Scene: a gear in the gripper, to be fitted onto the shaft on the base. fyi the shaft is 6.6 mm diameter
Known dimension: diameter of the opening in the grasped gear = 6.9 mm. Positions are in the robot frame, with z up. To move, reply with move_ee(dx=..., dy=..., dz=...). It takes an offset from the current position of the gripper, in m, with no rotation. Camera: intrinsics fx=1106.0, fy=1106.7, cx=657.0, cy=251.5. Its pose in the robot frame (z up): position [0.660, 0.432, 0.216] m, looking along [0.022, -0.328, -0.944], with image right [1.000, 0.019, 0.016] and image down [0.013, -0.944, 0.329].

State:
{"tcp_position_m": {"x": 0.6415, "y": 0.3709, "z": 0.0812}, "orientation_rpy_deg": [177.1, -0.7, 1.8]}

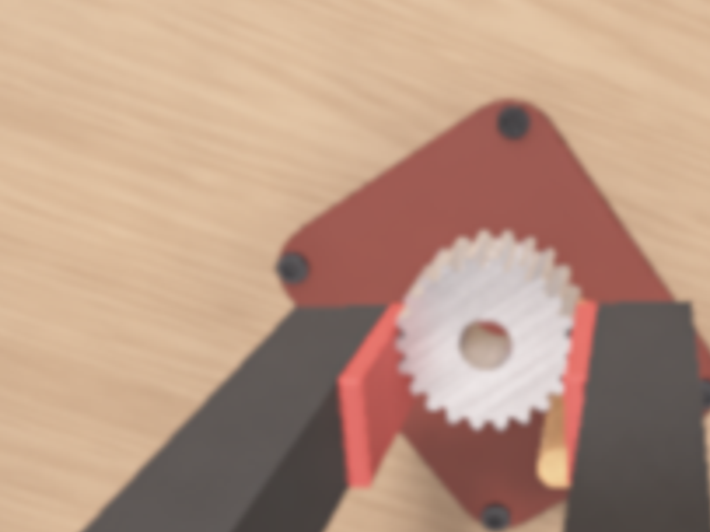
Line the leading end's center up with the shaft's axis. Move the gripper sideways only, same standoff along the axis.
move_ee(dx=0.0072, dy=-0.0301, dz=0.0000)
